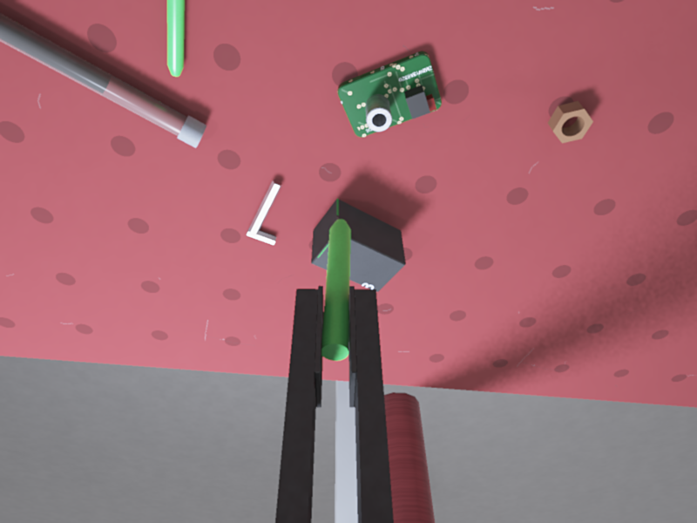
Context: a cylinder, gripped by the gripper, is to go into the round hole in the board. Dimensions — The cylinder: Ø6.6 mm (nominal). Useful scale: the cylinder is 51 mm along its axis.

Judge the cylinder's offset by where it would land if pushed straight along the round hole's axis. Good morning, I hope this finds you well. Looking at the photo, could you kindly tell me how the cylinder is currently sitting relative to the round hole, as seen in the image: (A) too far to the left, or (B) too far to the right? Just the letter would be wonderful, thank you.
A
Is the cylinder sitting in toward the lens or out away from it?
in
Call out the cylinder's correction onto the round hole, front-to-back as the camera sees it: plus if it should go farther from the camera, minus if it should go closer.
+7.4 mm
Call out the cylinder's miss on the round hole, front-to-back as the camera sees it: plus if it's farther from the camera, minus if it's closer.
-7.4 mm
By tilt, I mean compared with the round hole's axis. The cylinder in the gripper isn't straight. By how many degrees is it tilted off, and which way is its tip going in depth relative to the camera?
2°, tip away from the camera
